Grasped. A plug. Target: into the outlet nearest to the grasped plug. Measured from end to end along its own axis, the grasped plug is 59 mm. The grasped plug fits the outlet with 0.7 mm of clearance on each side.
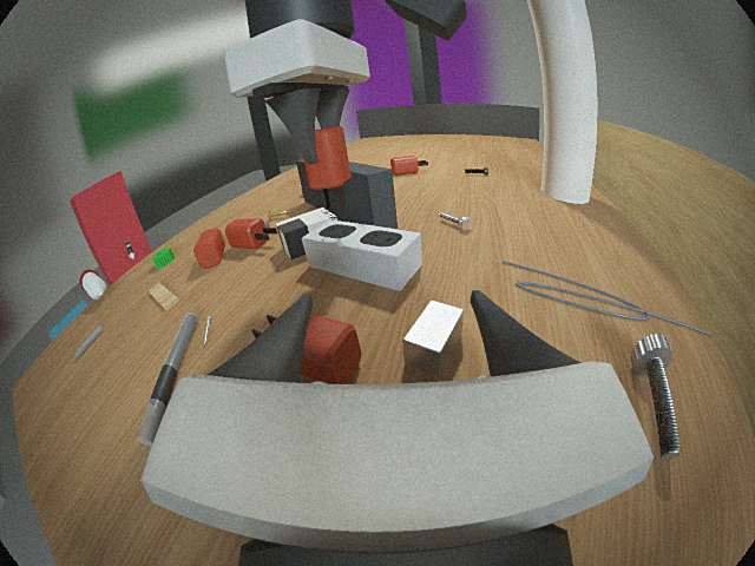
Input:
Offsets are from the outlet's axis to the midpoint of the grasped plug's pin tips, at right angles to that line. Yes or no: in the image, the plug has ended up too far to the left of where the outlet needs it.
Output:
No
